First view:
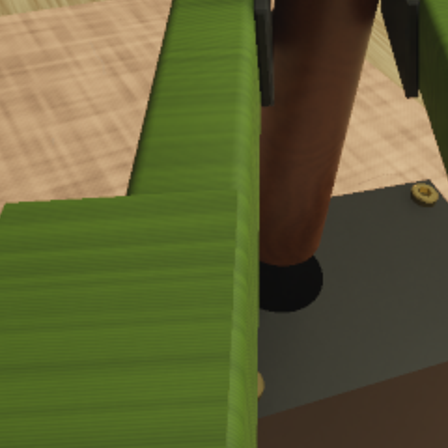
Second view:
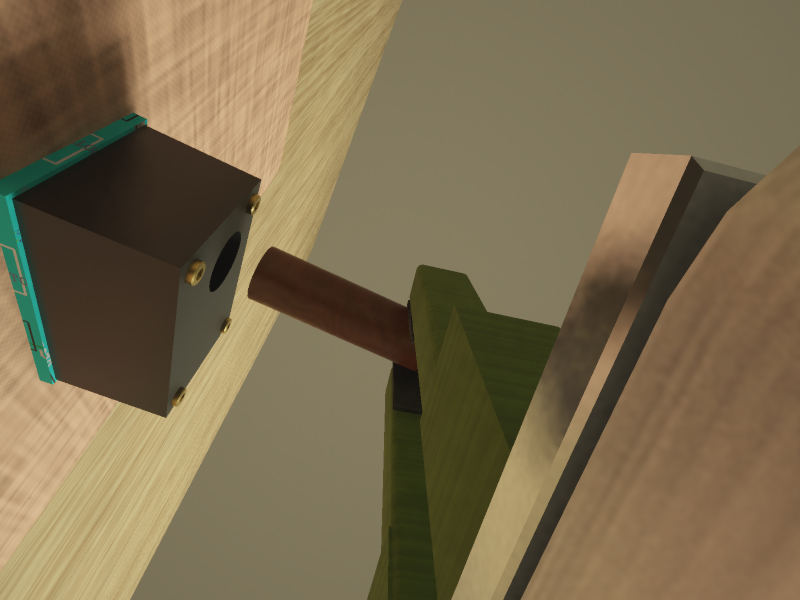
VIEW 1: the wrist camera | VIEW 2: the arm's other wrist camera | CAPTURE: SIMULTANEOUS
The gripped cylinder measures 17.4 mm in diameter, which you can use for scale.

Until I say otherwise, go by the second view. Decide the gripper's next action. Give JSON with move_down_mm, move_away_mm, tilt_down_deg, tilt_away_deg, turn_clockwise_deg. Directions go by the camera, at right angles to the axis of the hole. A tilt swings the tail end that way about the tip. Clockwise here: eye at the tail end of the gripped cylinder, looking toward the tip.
{"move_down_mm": 1.2, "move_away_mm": 0.2, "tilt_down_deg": -1, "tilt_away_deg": 4, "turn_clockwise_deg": 0}
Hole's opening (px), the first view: [275, 271]
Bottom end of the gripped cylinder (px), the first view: [277, 228]
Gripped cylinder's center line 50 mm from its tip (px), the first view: [322, 18]
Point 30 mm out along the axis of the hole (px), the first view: [300, 151]
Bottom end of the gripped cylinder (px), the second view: [261, 272]
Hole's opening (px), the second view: [225, 261]
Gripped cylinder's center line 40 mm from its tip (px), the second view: [381, 326]
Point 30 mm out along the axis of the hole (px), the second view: [319, 301]
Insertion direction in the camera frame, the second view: [-0.90, -0.40, -0.17]
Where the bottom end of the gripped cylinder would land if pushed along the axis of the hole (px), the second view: [227, 257]
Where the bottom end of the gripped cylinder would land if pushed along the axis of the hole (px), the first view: [269, 269]
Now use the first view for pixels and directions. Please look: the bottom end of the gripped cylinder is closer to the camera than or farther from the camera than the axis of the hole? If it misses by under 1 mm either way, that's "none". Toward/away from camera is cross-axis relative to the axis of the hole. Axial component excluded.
none
